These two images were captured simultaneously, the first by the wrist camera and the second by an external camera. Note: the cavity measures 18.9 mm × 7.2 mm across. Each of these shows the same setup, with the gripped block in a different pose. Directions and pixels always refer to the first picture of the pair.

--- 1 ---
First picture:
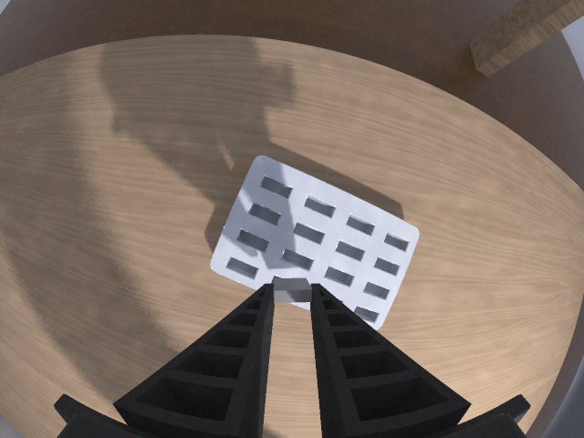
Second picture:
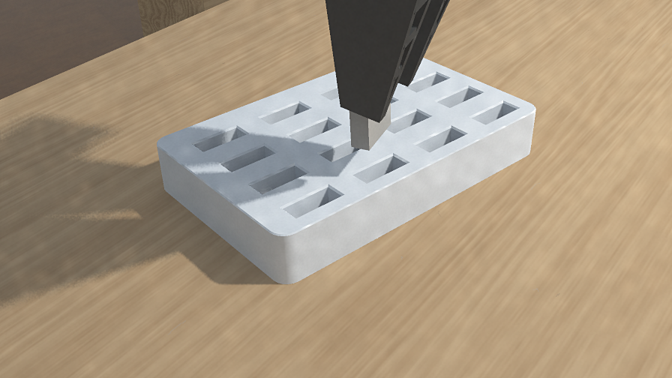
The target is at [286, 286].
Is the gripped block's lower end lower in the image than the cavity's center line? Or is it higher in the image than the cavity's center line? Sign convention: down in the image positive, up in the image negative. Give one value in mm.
-4.2

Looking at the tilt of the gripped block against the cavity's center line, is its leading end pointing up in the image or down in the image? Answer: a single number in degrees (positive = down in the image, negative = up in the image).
1

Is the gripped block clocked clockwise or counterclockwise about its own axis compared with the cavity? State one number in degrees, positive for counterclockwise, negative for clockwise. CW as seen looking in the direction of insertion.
24

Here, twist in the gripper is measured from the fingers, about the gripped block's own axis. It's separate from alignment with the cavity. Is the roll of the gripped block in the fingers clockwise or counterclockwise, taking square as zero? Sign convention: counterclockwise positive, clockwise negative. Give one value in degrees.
1

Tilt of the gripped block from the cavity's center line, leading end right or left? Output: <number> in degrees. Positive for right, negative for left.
2

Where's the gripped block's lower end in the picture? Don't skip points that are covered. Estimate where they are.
[290, 283]

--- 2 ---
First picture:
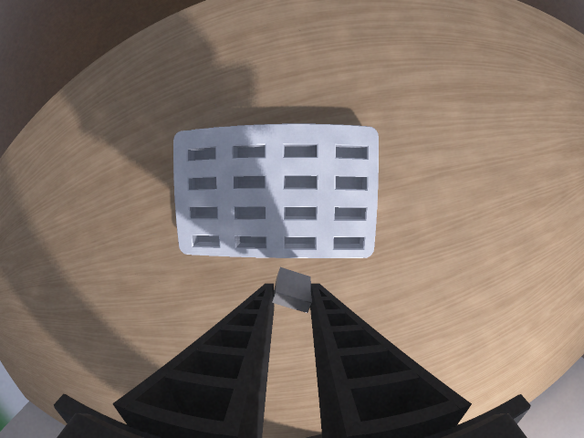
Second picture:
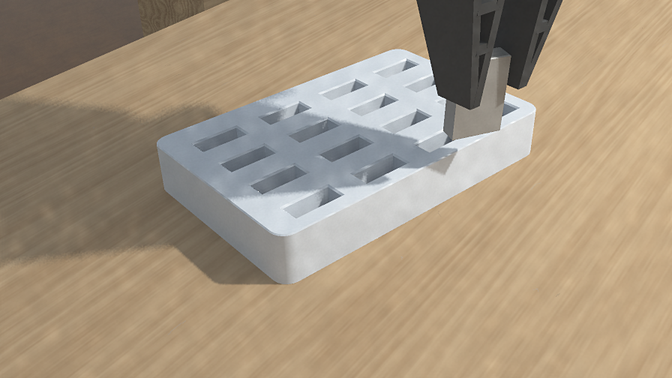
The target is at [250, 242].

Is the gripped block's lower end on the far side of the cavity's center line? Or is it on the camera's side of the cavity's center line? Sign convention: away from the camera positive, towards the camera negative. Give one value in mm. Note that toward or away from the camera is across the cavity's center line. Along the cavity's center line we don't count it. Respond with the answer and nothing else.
7.3

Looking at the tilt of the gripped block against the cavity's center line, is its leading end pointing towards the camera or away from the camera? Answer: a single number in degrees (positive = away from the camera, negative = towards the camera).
-2

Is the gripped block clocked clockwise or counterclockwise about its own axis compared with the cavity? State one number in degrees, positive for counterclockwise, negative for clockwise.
-19

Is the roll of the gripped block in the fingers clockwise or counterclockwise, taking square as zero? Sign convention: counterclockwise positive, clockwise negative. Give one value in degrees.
-19

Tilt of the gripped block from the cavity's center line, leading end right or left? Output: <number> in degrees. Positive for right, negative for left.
-1

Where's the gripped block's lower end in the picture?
[293, 276]

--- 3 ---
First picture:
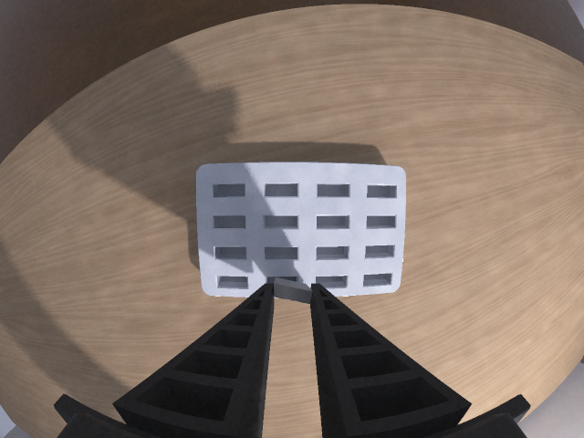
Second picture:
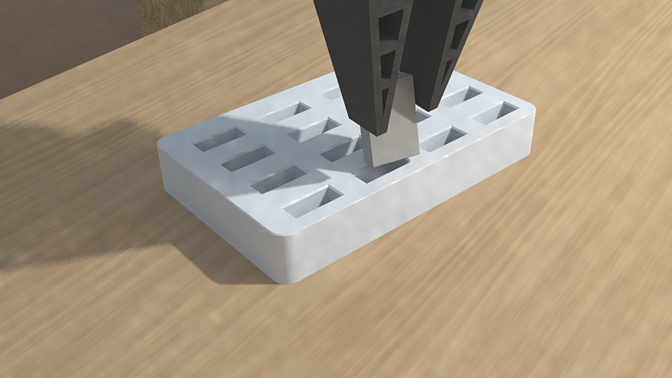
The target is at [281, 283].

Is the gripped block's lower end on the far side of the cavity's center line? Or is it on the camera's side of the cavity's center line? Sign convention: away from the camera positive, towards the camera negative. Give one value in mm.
0.8

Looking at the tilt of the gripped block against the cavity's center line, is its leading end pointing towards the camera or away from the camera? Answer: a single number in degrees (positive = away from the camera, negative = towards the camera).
13

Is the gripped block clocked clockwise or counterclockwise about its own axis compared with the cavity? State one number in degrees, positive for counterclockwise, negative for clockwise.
-13

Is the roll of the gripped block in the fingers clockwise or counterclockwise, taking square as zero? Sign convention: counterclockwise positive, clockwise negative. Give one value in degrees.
-12

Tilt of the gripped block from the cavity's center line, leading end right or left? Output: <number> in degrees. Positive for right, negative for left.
-3

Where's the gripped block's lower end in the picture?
[289, 285]

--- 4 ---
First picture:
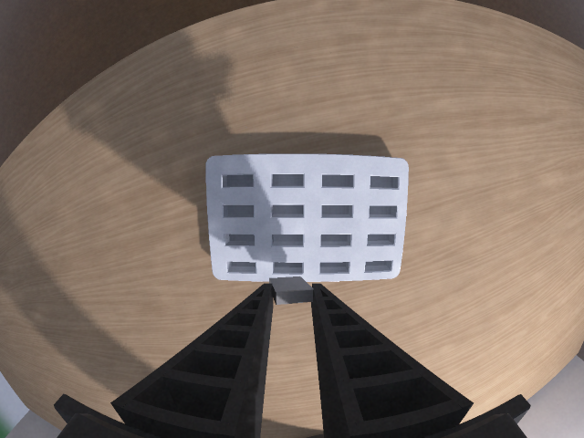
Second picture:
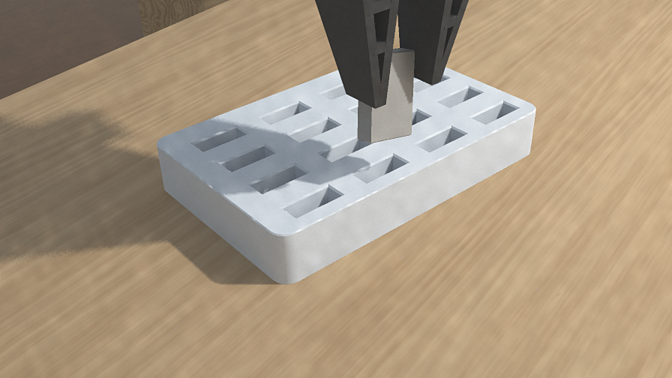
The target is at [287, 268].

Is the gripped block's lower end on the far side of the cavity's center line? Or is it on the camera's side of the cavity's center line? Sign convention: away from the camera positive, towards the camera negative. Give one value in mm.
3.4

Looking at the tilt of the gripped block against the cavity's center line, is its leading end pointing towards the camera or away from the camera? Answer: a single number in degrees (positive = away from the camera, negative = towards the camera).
12

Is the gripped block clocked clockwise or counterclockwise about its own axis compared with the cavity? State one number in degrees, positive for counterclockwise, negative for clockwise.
0

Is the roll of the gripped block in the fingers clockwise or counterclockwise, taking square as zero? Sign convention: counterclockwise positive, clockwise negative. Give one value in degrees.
1

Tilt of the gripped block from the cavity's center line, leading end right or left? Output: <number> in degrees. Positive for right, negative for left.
-11

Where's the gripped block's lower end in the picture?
[284, 282]

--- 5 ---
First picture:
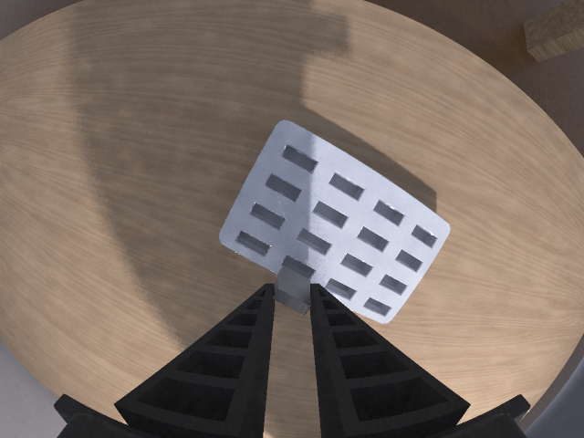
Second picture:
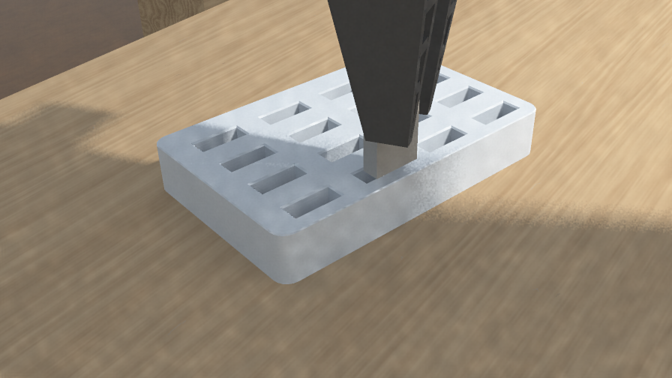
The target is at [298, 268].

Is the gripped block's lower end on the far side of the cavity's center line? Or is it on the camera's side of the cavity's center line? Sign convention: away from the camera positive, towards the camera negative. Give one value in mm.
4.3

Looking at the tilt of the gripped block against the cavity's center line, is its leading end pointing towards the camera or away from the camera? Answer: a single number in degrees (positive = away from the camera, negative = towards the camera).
-1

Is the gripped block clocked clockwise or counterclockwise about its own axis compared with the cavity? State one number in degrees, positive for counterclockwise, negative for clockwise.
-1

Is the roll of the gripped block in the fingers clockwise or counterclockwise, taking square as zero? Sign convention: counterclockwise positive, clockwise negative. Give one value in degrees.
-30

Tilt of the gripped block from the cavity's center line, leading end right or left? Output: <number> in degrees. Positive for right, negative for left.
2

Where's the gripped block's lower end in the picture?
[294, 277]
